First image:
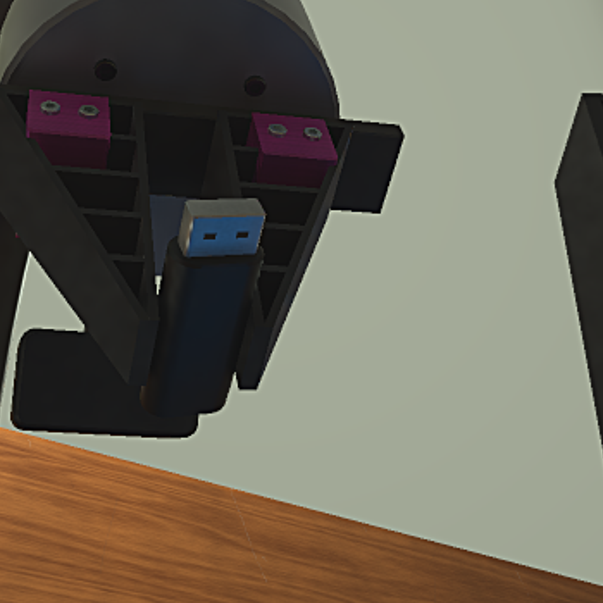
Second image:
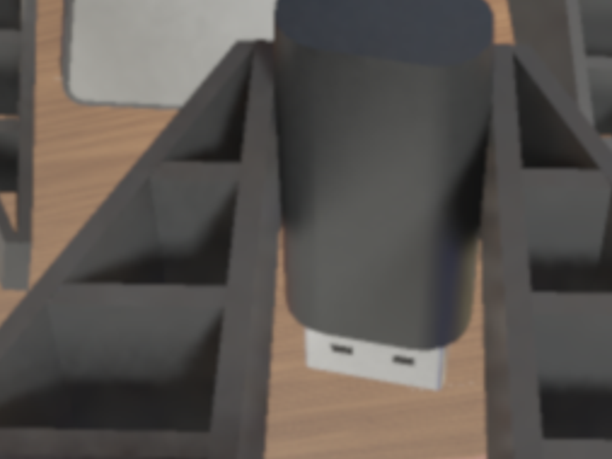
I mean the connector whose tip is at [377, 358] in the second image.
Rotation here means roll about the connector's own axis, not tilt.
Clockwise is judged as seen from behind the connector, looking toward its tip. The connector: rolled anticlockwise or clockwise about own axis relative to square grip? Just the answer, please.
clockwise

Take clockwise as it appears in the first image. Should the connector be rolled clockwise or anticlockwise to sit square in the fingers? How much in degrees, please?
11 degrees clockwise

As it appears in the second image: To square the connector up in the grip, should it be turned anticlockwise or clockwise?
anticlockwise

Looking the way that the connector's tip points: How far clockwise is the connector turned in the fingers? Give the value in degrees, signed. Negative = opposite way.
+11

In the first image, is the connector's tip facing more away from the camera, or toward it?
toward
